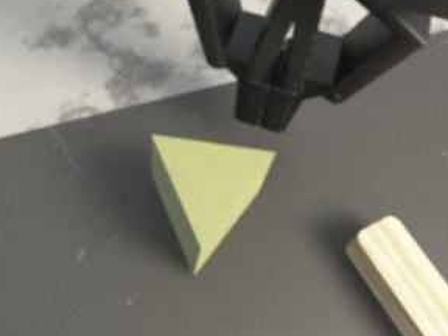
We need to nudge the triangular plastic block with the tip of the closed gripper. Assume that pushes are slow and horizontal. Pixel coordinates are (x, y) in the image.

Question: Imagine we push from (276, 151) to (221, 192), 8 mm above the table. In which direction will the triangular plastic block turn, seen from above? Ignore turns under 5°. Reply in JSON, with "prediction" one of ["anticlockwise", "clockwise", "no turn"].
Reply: {"prediction": "clockwise"}
